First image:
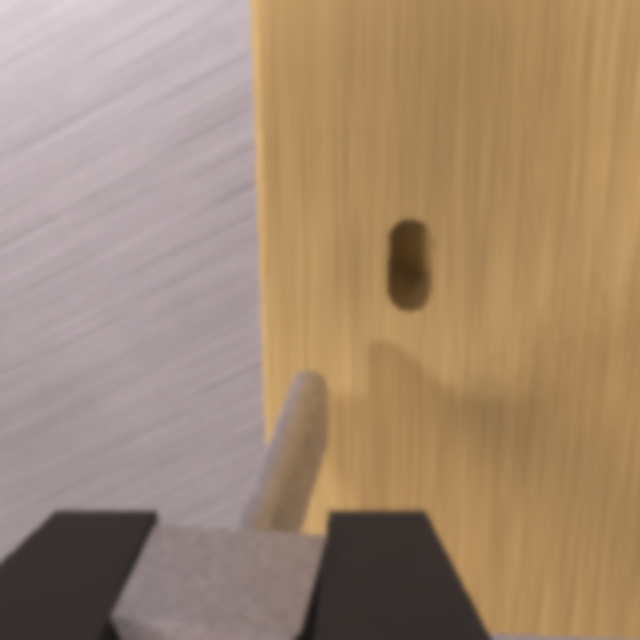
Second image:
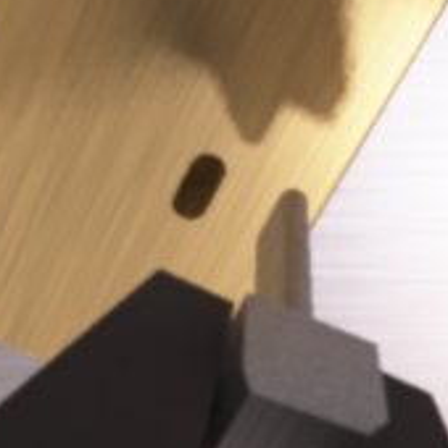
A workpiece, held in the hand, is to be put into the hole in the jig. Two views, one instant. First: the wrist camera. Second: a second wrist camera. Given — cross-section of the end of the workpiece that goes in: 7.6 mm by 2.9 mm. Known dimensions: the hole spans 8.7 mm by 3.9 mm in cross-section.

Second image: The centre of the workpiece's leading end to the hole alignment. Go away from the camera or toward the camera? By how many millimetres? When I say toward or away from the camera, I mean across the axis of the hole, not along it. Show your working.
The second image: tip at (281, 221), hole at (198, 187)
The first image: tip at (310, 412), hole at (410, 266)
Let g be the gap along the axis, d the offset away from the second image's camera, and s the offset to the right in the second image
s ≈ 9.0 mm
In the second image it looks 0.8 mm out along the axis: 0.44 g + 0.9 d - 0.08 s = 0.8
In the first image it looks 12.5 mm out along the axis: 0.36 g - 0.88 d + 0.29 s = 12.5
Solving: g = 14.4 mm, d = -5.3 mm
So: Away, 5.3 mm
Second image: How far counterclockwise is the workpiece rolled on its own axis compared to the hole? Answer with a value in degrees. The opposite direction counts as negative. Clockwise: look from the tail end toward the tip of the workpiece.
1
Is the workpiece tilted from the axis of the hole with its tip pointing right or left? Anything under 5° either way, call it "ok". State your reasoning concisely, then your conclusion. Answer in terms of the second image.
Tip at (281, 221)
30 mm back along its center line: (281, 413)
If it were straight, that would be at (256, 409)
The difference has a component of 25.6 px right
At about 14.1 px/mm, that's 25.6 / 14.1 = 1.8 mm
Its tail end leans asin(1.8 / 30) = 3° that way, so its tip points left
So: ok
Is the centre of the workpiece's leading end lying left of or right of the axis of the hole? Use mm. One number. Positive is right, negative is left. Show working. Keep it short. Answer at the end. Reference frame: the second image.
Tip at (281, 221), hole at (198, 187)
Gap along the axis ≈ 14.3 mm
Pushed straight in, it lands at (289, 163)
Its miss has a component of 83.4 px right
Scale that way ≈ 9.29 px/mm
Offset = 83.4 / 9.29 = 9.0 mm
So: 9.0
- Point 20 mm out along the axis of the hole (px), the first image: (400, 364)
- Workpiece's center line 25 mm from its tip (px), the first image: (245, 600)
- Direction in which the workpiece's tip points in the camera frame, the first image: [0.09, -0.48, 0.87]
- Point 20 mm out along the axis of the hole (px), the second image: (170, 276)
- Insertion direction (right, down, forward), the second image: [-0.07, -0.47, 0.88]
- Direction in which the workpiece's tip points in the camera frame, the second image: [-0.13, -0.49, 0.86]
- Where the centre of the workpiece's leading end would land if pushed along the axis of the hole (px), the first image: (327, 338)
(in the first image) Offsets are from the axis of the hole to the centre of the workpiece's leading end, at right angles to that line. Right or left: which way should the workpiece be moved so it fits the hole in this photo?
right
